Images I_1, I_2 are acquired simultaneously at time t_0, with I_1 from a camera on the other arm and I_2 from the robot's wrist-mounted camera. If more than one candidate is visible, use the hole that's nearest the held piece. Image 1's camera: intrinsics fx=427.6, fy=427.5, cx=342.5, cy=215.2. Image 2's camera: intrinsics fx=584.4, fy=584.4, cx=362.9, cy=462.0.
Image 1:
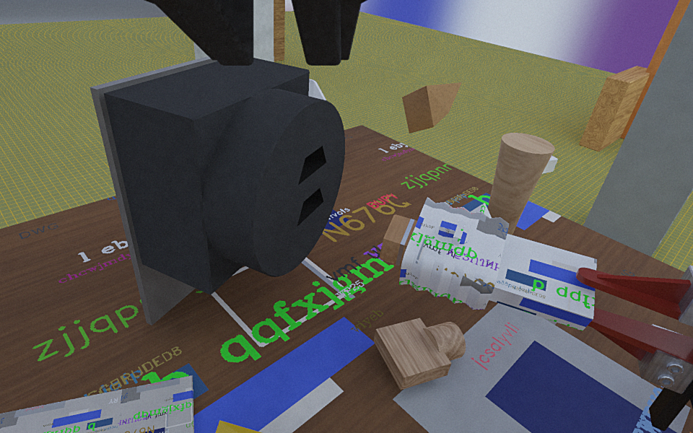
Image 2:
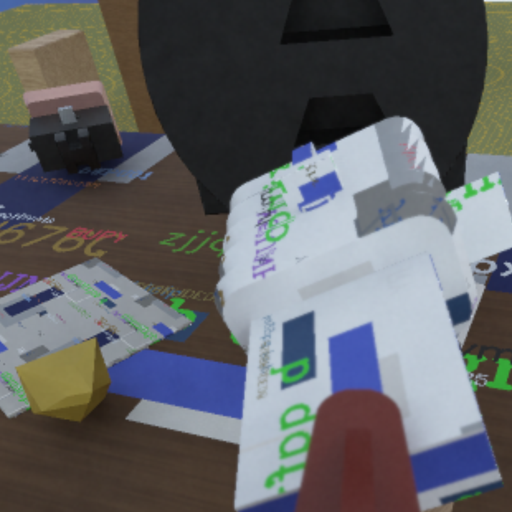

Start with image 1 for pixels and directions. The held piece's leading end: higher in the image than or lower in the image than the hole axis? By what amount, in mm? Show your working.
Tip at [388, 232], hole at [311, 204]
Gap along the axis ≈ 49.0 mm
Pushed straight in, it lands at [309, 205]
Its miss has a component of 2.1 px down in the image
Scale that way ≈ 1.72 px/mm
Offset = 2.1 / 1.72 = 1.2 mm
Final answer: lower, 1.2 mm
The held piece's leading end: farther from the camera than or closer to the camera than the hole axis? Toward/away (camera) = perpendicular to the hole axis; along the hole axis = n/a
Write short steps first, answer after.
Image 1: tip at [388, 232], hole at [311, 204]
Image 2: tip at [335, 186], hole at [342, 120]
Let g be the gap along the axis, d the offset away from image 1's camera, and s the offset downward in image 1
s ≈ 1.2 mm
In image 1 it looks 44.4 mm out along the axis: 0.92 g + 0.39 d = 44.4
In image 2 it looks -1.9 mm across the axis (right is positive): 0.86 d - 0.51 s = -1.9
Solving: g = 48.9 mm, d = -1.5 mm
Final answer: closer
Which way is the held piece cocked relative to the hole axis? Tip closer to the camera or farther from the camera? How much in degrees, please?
closer, 3°
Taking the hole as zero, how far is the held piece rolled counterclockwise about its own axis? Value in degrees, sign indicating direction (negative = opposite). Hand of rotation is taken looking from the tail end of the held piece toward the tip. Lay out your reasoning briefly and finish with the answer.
Across its tip, its midline runs from [380, 251] to [396, 215]
Matched to the hole, that would run from [380, 245] to [395, 220]
So it's rolled about 18° counterclockwise
Final answer: 18
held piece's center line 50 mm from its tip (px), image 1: [481, 260]
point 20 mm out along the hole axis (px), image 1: [342, 214]
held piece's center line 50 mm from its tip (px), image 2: [347, 292]
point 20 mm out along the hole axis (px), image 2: [342, 143]
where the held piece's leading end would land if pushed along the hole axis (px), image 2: [336, 120]
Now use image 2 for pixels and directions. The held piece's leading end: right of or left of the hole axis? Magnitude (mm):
left, 1.9 mm
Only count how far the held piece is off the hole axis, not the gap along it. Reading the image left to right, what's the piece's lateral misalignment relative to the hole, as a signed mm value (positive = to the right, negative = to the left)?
-1.9 mm
